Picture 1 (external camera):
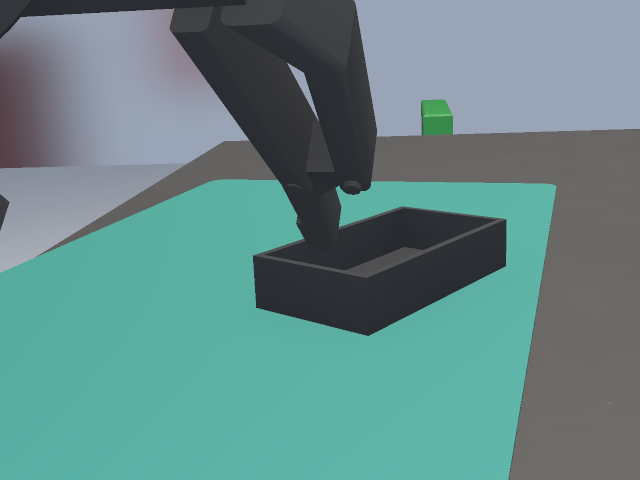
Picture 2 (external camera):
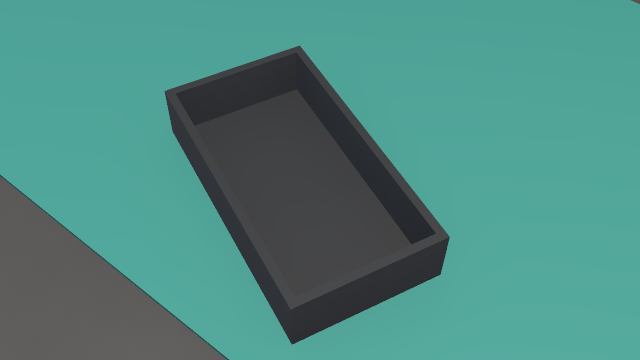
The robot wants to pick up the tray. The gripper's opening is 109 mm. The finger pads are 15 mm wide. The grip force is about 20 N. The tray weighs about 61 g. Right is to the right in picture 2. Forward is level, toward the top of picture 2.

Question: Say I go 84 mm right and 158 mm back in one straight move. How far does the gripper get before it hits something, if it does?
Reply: All the way
